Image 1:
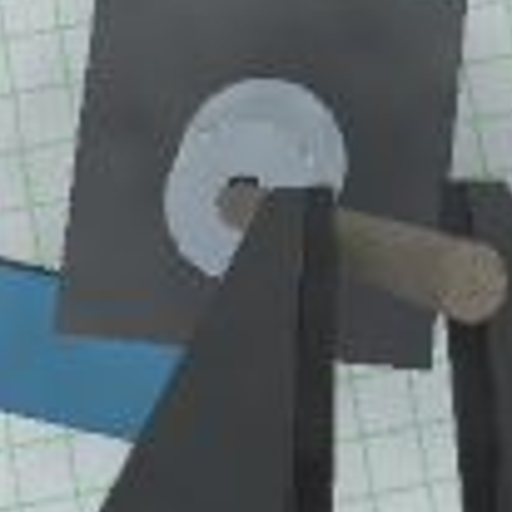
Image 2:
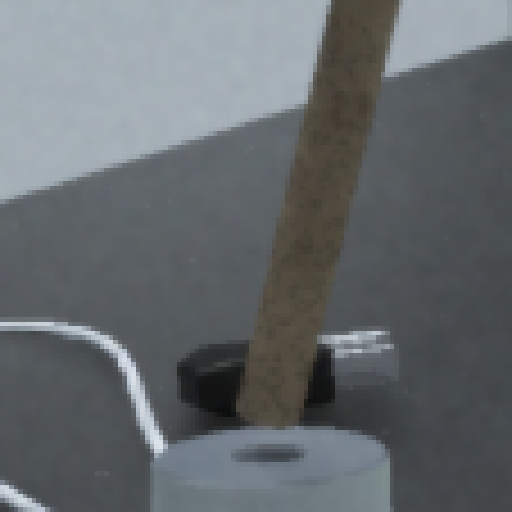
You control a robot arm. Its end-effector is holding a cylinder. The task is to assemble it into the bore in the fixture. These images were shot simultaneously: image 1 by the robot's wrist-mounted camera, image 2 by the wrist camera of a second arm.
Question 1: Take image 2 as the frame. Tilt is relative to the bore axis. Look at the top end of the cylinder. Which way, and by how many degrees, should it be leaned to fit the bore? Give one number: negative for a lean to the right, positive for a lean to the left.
+14°

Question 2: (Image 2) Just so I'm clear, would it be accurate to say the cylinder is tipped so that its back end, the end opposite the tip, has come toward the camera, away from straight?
Yes

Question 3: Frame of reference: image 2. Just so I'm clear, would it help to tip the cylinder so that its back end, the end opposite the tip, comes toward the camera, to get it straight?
No

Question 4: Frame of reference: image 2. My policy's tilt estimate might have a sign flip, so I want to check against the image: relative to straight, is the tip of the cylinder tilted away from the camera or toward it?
The tip is tilted away from the camera.
